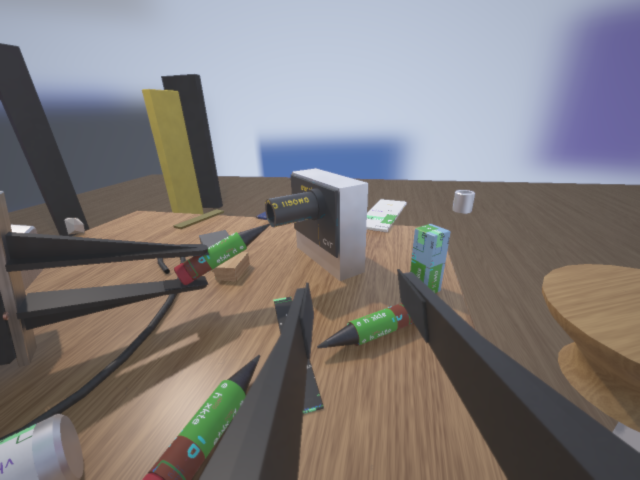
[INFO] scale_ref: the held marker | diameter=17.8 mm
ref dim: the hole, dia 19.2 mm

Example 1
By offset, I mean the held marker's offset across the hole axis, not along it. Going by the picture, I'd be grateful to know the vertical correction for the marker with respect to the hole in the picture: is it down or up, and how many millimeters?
Up, 9.6 mm

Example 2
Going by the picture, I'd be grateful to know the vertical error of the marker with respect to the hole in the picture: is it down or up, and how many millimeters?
Down, 9.6 mm

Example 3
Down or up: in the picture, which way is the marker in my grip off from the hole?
down

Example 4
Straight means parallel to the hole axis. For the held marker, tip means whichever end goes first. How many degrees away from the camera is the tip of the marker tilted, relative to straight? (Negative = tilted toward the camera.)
-7°

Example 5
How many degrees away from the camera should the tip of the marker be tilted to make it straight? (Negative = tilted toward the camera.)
7°

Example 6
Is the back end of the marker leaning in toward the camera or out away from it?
away

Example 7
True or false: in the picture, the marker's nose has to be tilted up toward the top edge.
False

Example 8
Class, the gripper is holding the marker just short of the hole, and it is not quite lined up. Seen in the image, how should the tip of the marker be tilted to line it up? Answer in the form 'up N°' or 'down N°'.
down 18°
